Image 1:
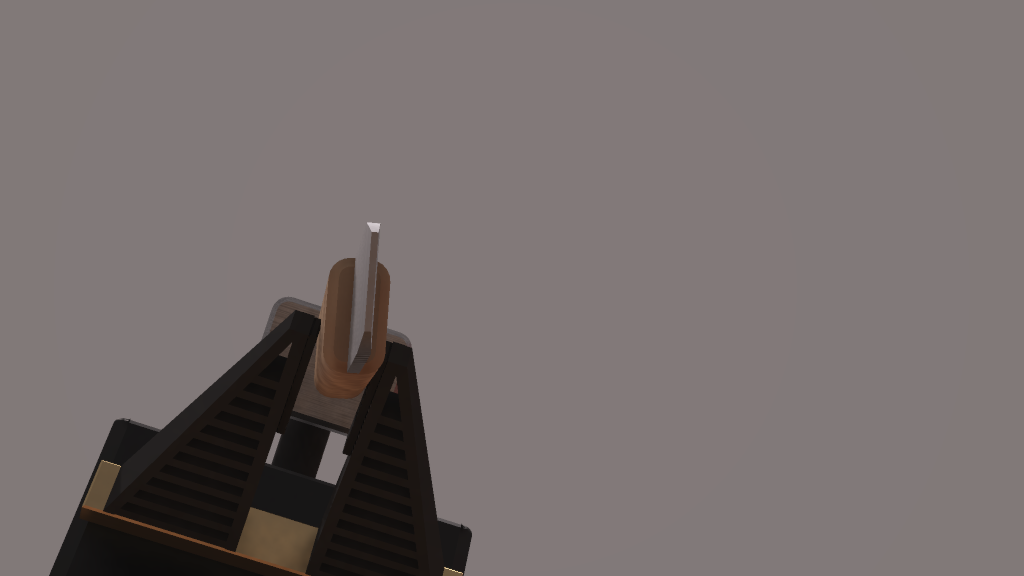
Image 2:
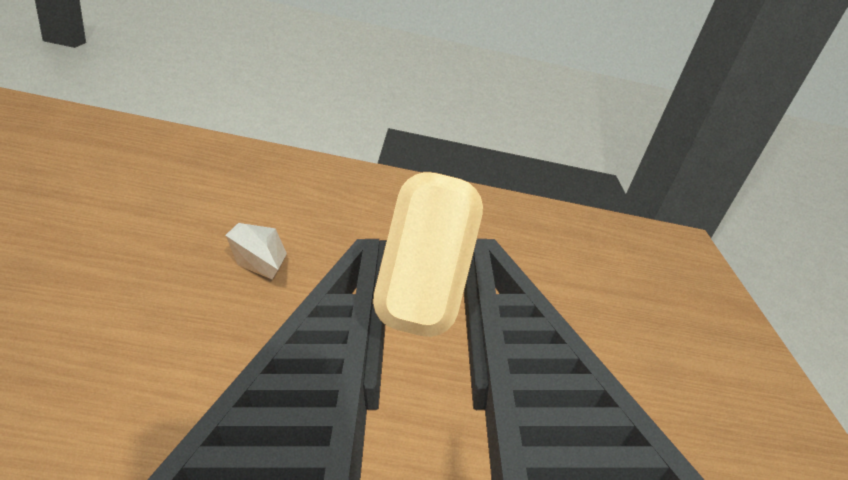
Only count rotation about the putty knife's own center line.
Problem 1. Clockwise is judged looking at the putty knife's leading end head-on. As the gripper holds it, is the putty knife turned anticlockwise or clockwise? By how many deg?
14° anticlockwise

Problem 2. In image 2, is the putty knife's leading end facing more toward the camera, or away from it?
Away

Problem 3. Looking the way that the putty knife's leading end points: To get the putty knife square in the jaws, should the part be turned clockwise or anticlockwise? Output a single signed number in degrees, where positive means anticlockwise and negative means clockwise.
14
